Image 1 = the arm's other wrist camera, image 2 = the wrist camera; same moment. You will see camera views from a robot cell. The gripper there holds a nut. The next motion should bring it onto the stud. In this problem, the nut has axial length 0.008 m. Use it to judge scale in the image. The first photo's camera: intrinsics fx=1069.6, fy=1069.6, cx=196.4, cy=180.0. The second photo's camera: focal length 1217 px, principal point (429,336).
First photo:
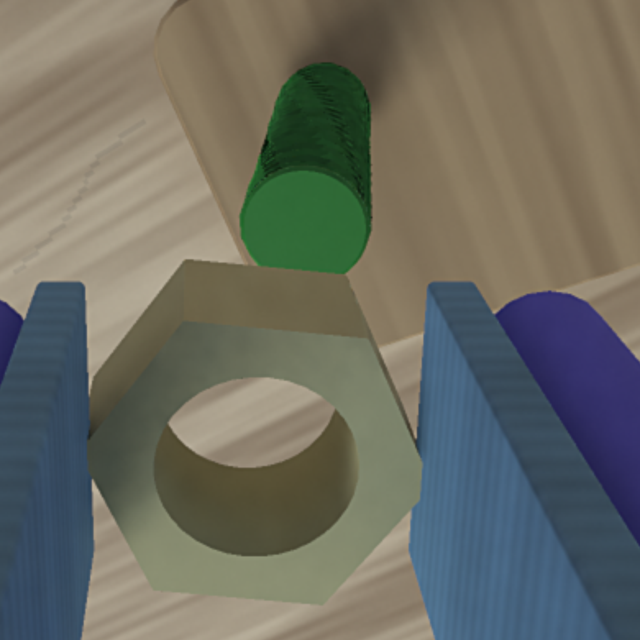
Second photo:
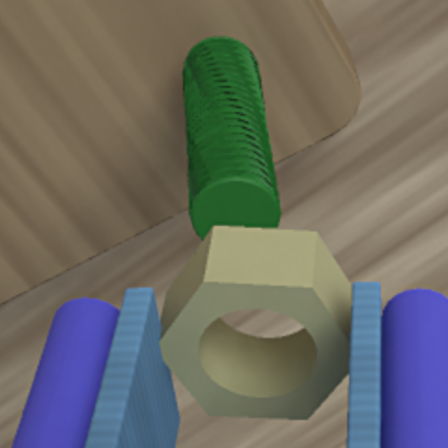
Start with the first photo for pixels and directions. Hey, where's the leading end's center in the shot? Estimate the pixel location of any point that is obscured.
(248,389)

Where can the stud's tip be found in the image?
(304,228)

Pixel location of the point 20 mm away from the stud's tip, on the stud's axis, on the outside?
(284,355)

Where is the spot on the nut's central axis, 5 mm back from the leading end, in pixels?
(253,433)

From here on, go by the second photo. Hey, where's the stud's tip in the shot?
(235,217)

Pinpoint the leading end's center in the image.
(265,295)

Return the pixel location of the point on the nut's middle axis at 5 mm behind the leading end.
(261,329)

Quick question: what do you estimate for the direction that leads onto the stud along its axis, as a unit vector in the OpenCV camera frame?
[-0.18, -0.62, 0.76]

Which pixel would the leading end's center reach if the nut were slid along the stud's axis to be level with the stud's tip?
(252,190)

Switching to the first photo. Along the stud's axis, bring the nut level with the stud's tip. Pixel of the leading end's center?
(274,264)

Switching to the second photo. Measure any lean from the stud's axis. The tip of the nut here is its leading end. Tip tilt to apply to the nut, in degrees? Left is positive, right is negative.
+8.7°

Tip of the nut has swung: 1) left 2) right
2

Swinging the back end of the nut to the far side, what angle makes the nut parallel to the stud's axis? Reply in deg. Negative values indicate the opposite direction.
-1.5

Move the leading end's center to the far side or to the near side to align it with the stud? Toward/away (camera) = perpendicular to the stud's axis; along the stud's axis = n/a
far side

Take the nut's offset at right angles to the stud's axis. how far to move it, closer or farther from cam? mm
farther, 3.1 mm

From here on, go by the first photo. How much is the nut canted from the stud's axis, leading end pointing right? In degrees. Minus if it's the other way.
-8.4
